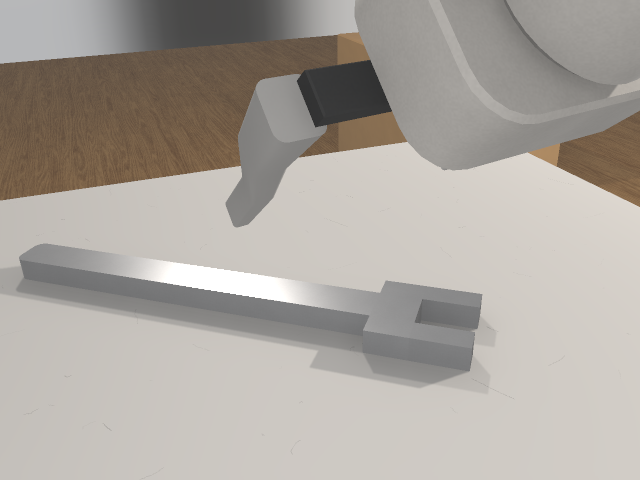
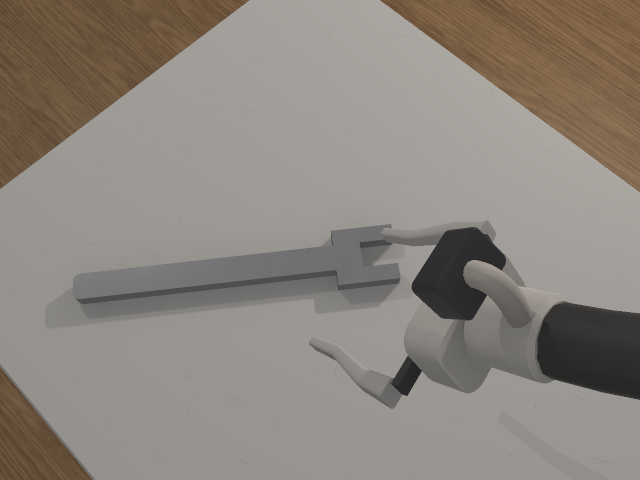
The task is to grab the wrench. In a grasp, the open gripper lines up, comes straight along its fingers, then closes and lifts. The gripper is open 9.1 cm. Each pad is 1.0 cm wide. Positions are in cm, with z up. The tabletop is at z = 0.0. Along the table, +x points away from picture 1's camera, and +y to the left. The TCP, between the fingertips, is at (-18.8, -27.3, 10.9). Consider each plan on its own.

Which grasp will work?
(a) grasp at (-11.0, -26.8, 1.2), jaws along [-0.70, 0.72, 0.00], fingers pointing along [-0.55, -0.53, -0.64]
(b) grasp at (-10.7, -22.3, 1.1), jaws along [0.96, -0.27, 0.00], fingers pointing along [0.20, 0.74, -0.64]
(b)
